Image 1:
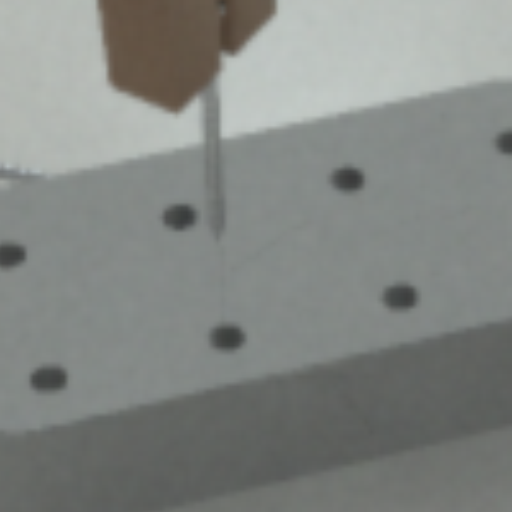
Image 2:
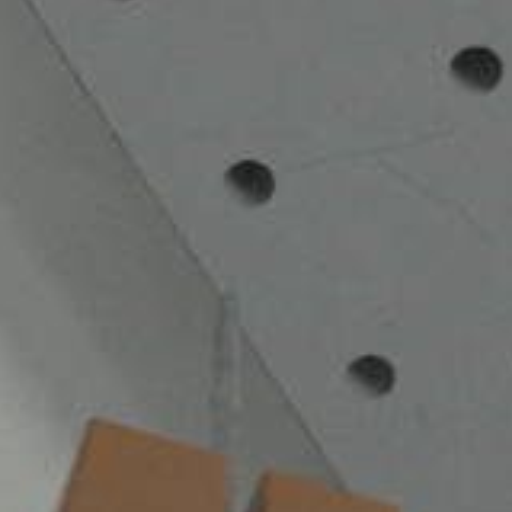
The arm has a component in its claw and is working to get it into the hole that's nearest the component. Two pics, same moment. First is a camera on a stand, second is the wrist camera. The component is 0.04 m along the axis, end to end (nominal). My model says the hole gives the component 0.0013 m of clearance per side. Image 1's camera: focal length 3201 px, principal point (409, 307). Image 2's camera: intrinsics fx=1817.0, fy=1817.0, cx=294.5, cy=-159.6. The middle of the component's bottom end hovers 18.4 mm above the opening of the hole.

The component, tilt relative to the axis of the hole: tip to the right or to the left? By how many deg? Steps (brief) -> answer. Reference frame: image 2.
Tip at (230, 290)
20 mm back along its center line: (220, 439)
If it were straight, that would be at (219, 438)
The difference has a component of 1.5 px to the right
At about 13.74 px/mm, that's 1.5 / 13.74 = 0.1 mm
Its rear end leans asin(0.1 / 20) = 0° that way
Answer: 0°
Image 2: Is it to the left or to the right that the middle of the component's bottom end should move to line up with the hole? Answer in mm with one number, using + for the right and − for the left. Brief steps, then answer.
Tip at (230, 290), hole at (248, 183)
Gap along the axis ≈ 18.4 mm
Pushed straight in, it lands at (237, 183)
Its miss has a component of 10.8 px to the left
Scale that way ≈ 10.76 px/mm
Offset = 10.8 / 10.76 = 1.0 mm
Answer: 1.0
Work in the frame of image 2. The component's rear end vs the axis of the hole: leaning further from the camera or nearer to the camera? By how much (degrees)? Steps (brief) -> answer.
Tip at (230, 290)
20 mm back along its center line: (220, 439)
If it were straight, that would be at (219, 438)
The difference has a component of 1.1 px further from the camera
At about 11.7 px/mm, that's 1.1 / 11.7 = 0.1 mm
Its rear end leans asin(0.1 / 20) = 0° that way
Answer: 0°
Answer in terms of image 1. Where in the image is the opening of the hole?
(226, 337)
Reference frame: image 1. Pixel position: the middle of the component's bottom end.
(218, 242)
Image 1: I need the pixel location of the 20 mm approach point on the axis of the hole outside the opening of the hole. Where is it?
(219, 228)
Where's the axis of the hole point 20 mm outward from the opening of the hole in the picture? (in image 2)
(241, 301)
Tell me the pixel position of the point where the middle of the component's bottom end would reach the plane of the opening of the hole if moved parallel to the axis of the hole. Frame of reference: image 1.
(224, 343)
